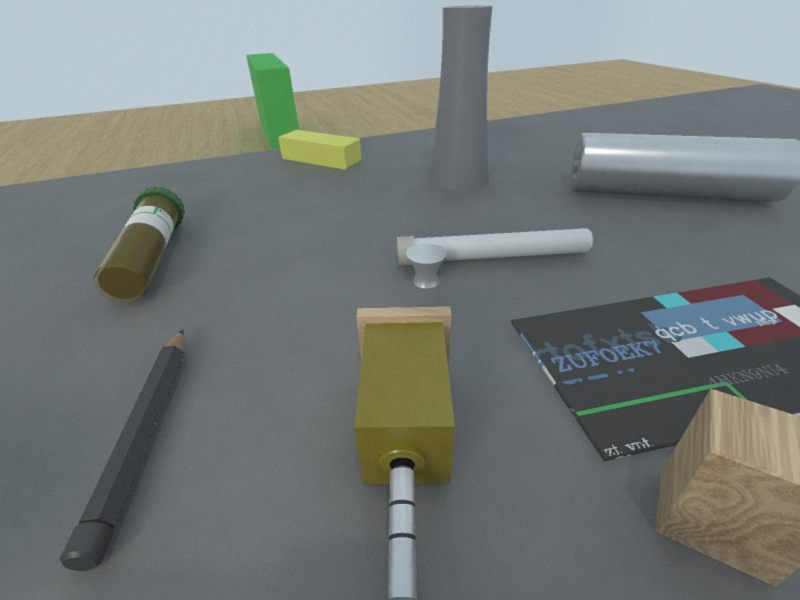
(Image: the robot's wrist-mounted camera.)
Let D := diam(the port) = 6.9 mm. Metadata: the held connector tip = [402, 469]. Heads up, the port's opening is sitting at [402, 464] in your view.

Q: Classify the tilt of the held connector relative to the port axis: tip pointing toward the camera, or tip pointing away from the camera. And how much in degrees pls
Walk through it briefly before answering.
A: If it were straight, the held connector would be seen about 58° from end-on
It's seen about 66° from end-on
Its rear end leans 66 - 58 = 8° away from the camera, so its tip points toward the camera
Answer: Toward, 8°
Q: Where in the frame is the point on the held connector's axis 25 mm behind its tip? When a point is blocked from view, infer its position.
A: [402, 578]
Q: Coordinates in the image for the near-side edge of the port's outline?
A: [402, 457]
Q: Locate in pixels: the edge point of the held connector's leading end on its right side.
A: [410, 469]
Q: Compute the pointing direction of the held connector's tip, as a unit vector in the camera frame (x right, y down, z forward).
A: [0.00, -0.70, 0.71]
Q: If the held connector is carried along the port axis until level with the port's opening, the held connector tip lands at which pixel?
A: [402, 464]
